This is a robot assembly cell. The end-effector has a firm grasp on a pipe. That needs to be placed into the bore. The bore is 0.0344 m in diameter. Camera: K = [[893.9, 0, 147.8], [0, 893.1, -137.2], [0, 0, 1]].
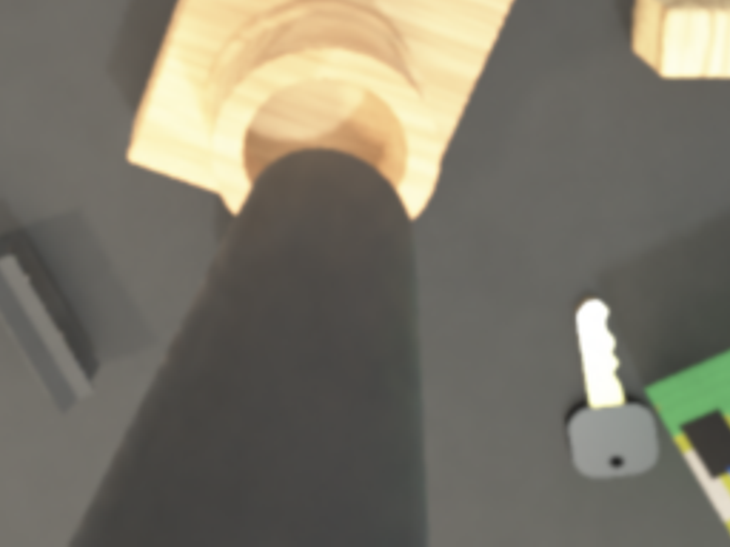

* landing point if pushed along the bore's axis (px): (309, 149)
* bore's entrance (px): (324, 154)
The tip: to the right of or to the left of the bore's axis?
left
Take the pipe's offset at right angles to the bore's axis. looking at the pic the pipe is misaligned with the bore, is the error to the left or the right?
to the left
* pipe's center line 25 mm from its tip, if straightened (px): (345, 334)
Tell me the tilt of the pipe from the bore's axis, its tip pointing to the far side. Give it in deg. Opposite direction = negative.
+15
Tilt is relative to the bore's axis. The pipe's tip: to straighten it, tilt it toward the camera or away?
Toward, by 15°.
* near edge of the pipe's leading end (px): (310, 147)
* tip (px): (325, 234)
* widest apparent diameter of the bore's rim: 167 px
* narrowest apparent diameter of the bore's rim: 150 px
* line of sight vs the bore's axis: 30°
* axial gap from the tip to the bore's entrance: 29 mm
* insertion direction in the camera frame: [0.08, -0.19, 0.98]
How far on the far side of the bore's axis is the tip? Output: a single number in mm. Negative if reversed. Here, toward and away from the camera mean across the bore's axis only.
-2
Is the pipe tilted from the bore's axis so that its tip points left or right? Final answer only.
right
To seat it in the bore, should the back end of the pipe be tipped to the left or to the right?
right
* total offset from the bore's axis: 3 mm
